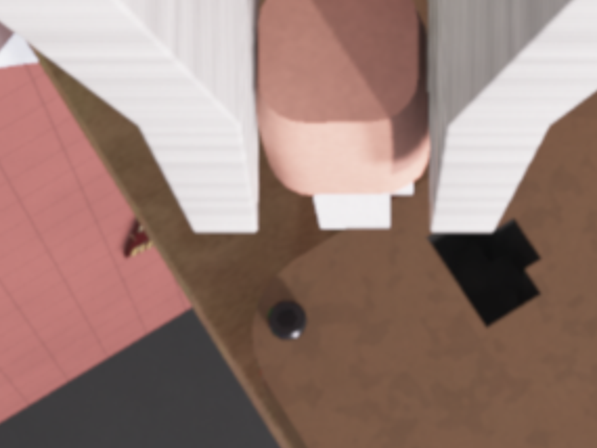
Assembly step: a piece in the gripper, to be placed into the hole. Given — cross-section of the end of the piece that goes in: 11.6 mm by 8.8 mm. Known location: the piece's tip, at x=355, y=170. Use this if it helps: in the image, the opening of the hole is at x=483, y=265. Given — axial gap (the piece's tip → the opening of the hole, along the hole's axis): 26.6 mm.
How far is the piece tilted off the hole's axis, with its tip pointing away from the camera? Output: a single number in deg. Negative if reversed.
1
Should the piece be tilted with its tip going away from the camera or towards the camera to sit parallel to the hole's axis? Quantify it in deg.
Towards, 1 degree
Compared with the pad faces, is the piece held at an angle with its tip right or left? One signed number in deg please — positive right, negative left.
3
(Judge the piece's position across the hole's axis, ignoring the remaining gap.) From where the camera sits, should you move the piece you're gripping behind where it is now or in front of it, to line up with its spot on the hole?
In front
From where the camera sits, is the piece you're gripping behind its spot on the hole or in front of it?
Behind
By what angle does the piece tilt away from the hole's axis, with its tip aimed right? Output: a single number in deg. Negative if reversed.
1
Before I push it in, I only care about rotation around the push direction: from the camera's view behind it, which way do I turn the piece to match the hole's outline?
Counterclockwise
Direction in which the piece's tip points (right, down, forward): [0.05, 0.20, 0.98]
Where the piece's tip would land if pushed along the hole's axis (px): x=359, y=243
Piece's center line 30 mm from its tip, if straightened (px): x=349, y=58
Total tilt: 2 degrees
